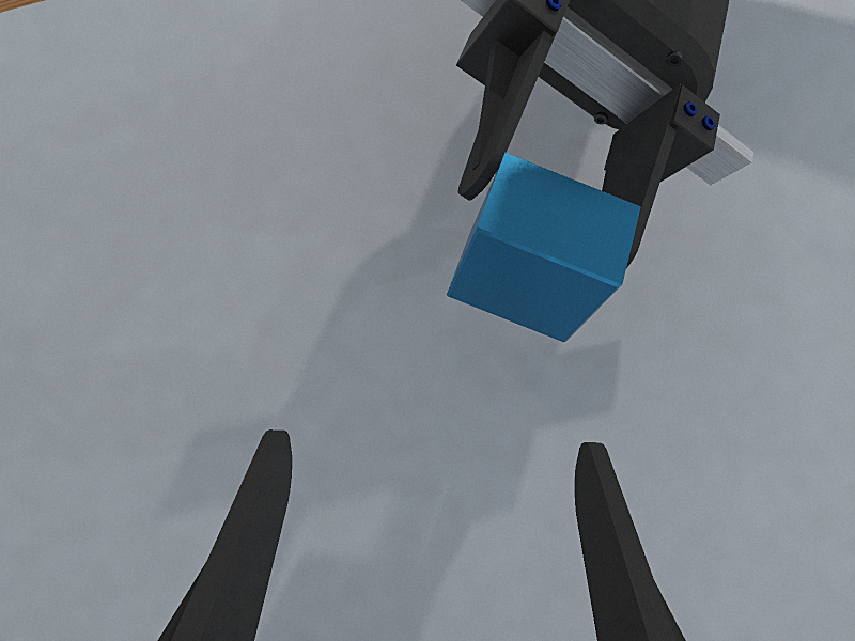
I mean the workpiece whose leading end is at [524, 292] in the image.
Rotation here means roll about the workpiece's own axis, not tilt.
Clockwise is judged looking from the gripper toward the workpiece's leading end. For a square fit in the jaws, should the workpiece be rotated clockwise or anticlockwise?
Anticlockwise
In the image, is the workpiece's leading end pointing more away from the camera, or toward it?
Toward
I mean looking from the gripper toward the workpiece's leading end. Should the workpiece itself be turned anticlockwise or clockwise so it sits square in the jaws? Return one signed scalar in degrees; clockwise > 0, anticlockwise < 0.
-17
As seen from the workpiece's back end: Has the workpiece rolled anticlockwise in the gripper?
No
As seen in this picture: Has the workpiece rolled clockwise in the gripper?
No
